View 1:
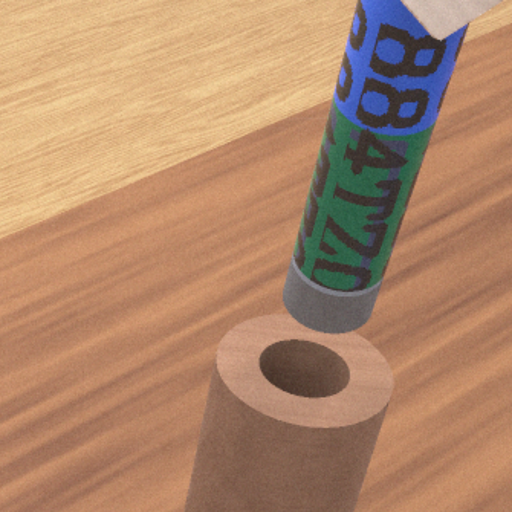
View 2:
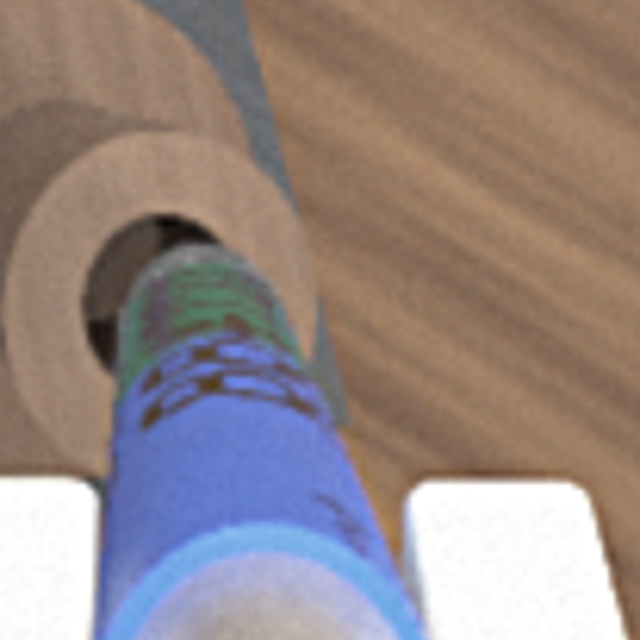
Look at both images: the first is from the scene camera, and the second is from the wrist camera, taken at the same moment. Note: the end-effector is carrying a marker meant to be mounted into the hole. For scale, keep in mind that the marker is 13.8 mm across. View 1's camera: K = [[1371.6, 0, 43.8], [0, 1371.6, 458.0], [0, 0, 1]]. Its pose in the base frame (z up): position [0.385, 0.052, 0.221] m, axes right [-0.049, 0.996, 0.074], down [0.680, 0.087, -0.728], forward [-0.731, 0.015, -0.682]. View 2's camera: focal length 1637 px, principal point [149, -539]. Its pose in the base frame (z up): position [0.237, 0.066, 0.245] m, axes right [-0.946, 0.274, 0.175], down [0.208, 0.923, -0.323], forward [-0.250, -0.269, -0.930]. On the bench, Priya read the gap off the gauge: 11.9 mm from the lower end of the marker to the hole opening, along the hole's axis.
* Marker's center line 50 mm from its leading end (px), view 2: [234, 527]
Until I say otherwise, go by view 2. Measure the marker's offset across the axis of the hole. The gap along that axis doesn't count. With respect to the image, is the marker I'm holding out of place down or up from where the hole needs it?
down
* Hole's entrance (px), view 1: [304, 368]
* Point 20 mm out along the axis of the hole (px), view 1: [331, 263]
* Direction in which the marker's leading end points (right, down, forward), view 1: [-0.04, 0.60, 0.80]
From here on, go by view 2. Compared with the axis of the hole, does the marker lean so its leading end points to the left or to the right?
Right
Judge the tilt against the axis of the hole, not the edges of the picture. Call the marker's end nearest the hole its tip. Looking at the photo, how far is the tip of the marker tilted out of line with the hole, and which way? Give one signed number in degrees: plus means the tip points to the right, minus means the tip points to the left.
10°
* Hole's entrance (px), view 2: [162, 303]
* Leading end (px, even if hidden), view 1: [326, 304]
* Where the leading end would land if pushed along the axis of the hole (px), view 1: [310, 365]
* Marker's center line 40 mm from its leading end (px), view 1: [389, 91]
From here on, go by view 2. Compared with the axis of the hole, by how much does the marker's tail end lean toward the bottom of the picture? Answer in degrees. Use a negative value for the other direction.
1
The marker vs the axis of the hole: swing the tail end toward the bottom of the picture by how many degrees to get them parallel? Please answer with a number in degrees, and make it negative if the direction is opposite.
-1
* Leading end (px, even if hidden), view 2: [203, 335]
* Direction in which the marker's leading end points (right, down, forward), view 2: [0.00, 0.30, 0.95]
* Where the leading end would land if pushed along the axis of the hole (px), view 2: [175, 312]
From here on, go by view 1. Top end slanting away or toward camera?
toward
